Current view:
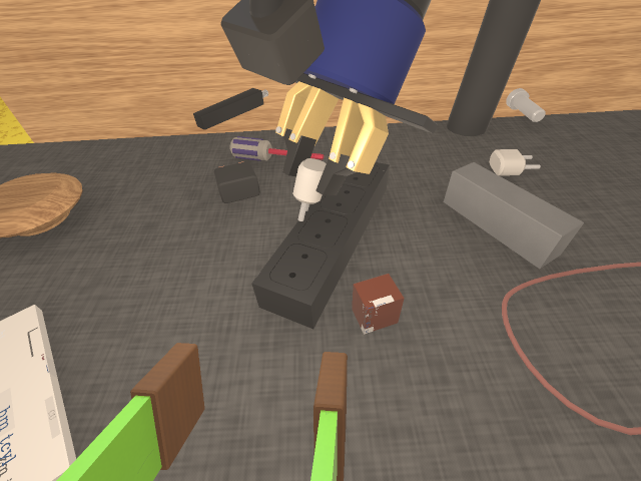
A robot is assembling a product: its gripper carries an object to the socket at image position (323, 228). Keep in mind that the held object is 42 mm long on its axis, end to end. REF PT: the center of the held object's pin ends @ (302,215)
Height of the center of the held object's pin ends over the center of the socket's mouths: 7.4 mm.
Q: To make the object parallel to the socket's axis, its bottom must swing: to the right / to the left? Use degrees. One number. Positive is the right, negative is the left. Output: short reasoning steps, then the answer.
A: Bottom at (302,215)
30 mm back along its center line: (311,180)
If it were straight, that would be at (299,183)
The difference has a component of 11.5 px to the right
At about 1.36 px/mm, that's 11.5 / 1.36 = 8.5 mm
Its tail end leans asin(8.5 / 30) = 16° that way, so its bottom points to the left
So: 16
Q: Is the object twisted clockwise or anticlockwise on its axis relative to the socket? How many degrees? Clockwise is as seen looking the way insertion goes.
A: anticlockwise, 15°
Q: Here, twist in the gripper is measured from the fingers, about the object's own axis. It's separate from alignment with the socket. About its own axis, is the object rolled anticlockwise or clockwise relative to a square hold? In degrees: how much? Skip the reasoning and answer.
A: anticlockwise, 31°
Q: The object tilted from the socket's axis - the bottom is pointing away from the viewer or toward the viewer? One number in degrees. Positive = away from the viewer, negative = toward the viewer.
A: -13
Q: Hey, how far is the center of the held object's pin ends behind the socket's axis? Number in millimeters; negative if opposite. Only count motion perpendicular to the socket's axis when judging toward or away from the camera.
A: 8.9
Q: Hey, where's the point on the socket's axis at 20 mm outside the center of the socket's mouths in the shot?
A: (322,208)
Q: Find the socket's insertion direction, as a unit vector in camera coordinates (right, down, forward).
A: [0.04, 0.71, 0.71]
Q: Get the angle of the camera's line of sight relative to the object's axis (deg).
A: 63°
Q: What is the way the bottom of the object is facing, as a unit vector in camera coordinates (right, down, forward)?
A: [-0.23, 0.83, 0.51]
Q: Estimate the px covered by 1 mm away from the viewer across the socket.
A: 0.9
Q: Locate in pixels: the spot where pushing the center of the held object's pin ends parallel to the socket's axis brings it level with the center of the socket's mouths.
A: (303,222)
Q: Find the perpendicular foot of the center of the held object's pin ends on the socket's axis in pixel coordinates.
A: (322,221)
